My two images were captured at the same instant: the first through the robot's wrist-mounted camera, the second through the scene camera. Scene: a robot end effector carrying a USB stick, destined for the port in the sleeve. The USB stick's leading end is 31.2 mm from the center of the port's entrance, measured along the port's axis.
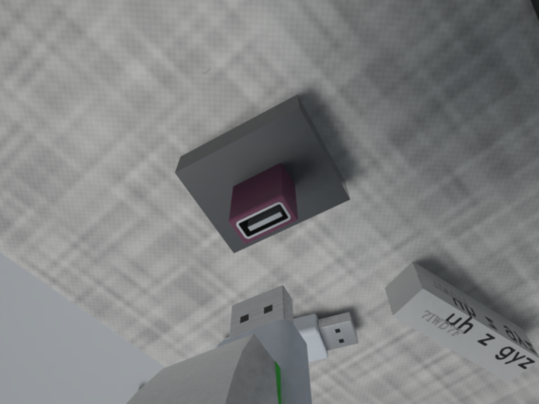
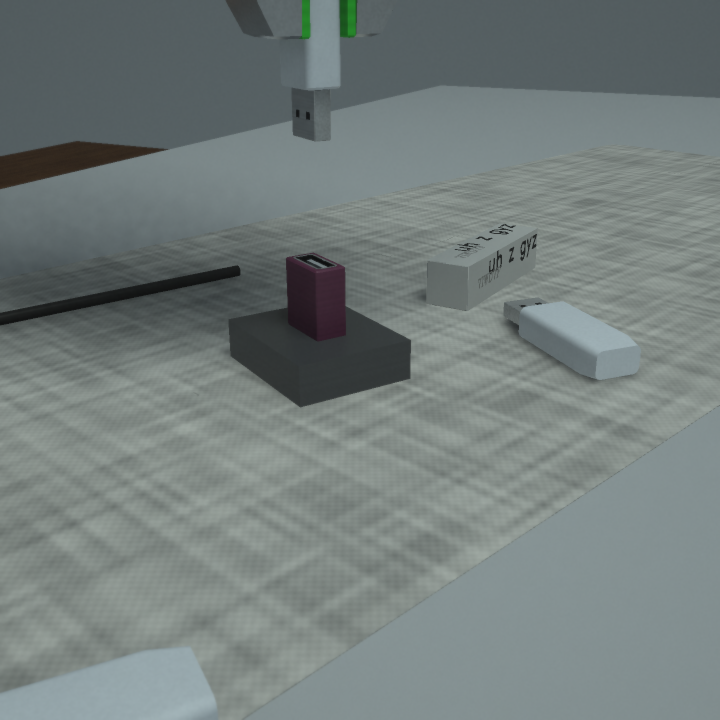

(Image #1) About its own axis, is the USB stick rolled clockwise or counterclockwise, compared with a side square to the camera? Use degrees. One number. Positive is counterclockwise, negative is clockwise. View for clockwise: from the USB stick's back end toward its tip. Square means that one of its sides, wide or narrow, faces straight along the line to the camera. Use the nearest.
29

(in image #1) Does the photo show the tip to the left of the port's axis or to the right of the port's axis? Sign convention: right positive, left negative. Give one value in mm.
0

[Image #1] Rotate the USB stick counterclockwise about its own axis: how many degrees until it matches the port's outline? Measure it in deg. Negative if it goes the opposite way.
1
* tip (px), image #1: (262, 302)
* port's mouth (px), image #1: (263, 220)
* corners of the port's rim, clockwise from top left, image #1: (237, 223), (279, 203), (289, 217), (247, 237)
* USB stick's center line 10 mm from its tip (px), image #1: (261, 337)
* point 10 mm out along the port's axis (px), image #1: (262, 242)
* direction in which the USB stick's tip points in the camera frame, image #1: [0.00, -0.51, 0.86]
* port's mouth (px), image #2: (314, 261)
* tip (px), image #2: (311, 137)
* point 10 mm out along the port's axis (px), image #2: (313, 223)
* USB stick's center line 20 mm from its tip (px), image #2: (309, 51)
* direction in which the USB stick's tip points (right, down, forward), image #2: [0.01, 0.93, 0.37]
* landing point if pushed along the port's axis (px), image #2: (314, 261)
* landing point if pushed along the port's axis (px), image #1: (263, 220)
